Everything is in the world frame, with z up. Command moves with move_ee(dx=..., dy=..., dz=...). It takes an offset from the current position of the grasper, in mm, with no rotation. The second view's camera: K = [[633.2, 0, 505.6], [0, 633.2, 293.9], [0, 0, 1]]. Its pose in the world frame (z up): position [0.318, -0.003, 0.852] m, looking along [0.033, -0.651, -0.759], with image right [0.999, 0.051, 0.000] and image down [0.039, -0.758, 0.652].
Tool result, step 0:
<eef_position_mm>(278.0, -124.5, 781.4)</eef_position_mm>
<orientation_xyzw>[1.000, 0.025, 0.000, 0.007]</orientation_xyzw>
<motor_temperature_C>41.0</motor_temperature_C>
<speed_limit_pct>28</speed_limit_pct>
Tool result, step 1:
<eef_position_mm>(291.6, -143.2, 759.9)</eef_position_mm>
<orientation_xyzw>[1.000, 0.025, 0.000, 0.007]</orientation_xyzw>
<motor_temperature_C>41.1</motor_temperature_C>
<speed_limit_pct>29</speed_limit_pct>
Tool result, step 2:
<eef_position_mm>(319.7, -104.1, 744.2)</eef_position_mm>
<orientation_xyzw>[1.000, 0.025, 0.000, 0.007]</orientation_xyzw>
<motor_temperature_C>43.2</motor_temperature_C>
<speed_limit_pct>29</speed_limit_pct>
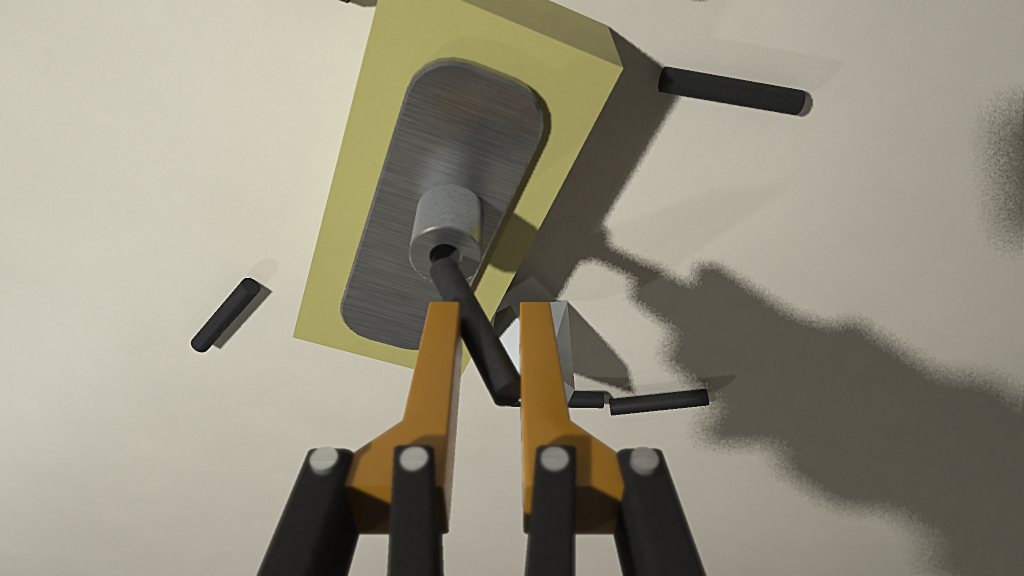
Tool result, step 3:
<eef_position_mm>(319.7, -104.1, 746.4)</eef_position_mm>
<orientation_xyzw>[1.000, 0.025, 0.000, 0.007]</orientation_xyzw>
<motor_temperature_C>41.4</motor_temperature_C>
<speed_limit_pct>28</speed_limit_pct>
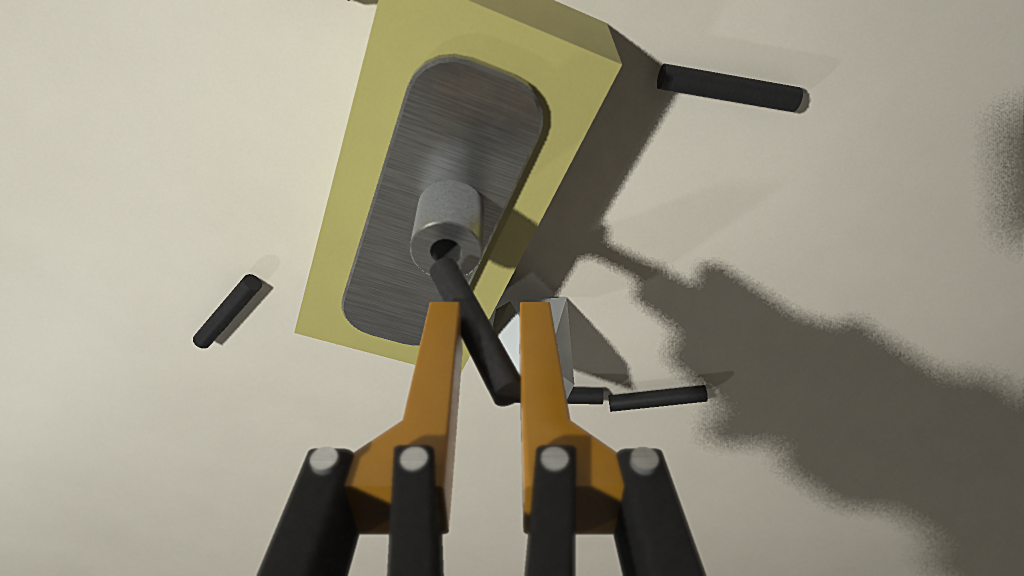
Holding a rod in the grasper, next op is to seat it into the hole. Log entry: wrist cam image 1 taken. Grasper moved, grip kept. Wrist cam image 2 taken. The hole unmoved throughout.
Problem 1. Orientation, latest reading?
[1.000, 0.025, 0.000, 0.007]
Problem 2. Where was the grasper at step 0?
(278.0, -124.5, 781.4)
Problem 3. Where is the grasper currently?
(319.7, -104.1, 746.4)
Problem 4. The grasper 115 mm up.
move_ee(dx=0.0, dy=0.0, dz=115.0)
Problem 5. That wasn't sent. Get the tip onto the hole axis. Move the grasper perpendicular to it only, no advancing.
move_ee(dx=0.1, dy=-0.2, dz=0.0)
